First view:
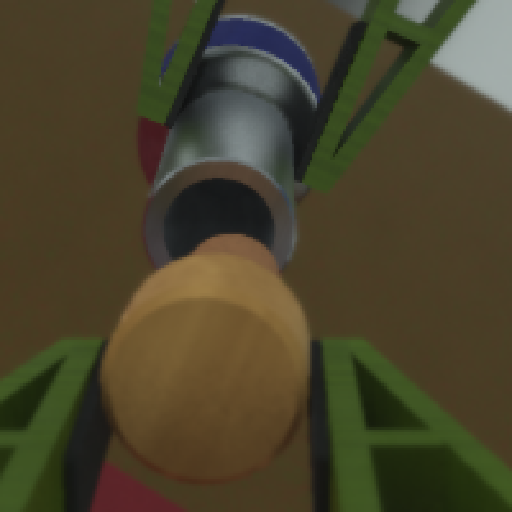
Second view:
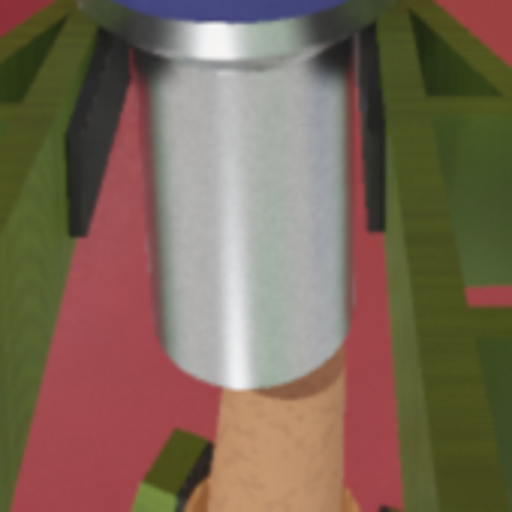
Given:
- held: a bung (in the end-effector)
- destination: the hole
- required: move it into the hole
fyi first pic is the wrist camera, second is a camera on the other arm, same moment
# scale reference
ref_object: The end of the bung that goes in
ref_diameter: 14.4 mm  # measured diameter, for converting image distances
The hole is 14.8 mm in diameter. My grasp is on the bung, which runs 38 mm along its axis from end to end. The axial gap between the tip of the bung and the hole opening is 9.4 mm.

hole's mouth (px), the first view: [219, 231]
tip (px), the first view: [231, 281]
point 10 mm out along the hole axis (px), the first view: [215, 258]
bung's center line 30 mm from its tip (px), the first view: [210, 362]
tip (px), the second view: [286, 353]
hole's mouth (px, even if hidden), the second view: [253, 305]
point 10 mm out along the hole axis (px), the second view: [256, 376]
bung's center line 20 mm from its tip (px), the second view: [275, 496]
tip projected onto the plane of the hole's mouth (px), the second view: [285, 287]
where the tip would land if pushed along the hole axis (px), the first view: [234, 255]
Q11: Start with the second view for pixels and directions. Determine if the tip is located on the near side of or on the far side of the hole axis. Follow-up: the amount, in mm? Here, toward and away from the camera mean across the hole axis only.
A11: far side, 2.1 mm
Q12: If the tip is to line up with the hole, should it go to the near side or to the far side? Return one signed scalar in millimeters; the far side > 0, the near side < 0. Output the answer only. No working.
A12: -2.1
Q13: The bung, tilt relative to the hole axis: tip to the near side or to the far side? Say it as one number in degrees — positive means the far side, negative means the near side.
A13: 4.5
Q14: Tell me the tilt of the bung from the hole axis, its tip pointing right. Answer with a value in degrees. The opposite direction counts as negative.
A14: 4.5
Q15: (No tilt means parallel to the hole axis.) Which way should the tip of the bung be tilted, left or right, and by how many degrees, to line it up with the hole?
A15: Left, 4.5 degrees
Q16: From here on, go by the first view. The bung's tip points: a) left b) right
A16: b
